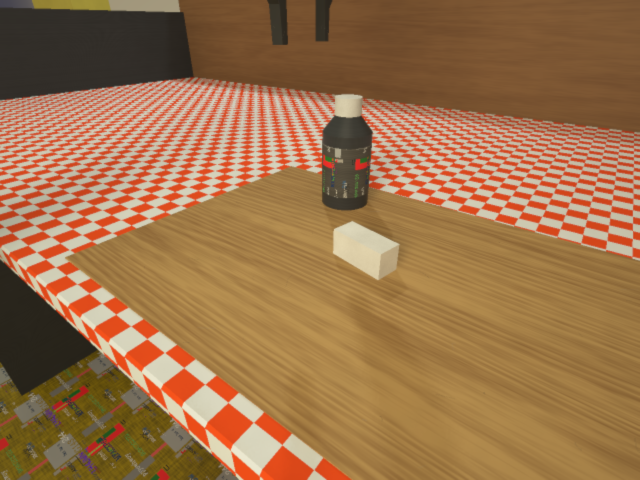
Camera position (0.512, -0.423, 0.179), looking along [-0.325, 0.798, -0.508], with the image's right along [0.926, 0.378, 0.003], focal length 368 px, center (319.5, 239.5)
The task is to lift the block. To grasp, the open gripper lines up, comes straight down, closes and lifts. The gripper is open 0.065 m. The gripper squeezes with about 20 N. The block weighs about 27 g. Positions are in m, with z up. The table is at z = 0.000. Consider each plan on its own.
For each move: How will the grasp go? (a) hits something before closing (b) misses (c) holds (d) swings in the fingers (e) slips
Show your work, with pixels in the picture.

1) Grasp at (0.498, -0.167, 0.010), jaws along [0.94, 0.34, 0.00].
Open fingertips: (382, 268) and (464, 270)
Their height above the table: 0.010 m
Way in: a finger hits the block at (384, 252).
Answer: a

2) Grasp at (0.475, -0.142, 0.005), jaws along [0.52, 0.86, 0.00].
Open fingertips: (374, 265) and (425, 241)
Their height above the table: 0.005 m
Way in: a finger hits the block at (380, 248).
Answer: a

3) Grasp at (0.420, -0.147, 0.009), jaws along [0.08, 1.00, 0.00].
Open fingertips: (324, 256) and (353, 224)
Their height above the table: 0.009 m
Way in: clear.
The fingers overlap it by 0.016 m from their tips.
They meet a corner or a slope.
That's too steep for friction to hold.
Answer: e

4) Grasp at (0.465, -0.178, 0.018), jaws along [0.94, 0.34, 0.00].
Open fingertips: (339, 257) and (421, 260)
Their height above the table: 0.018 m
Way in: clear.
The fingers overlap it by 0.007 m from their tips.
They meet a corner or a slope.
That's too steep for friction to hold.
Answer: e

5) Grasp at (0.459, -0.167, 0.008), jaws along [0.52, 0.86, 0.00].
Open fingertips: (347, 273) and (403, 248)
Their height above the table: 0.008 m
Way in: clear.
The fingers overlap it by 0.017 m from their tips.
Width at the pads: 0.023 m
Once gripped, the pads press on it about 5° from head-on.
Weight: about 27 g
Center of mass: (364, 249), 0.014 m horizontally from the middle of where it's gripped
The pads can hold that.
Answer: c
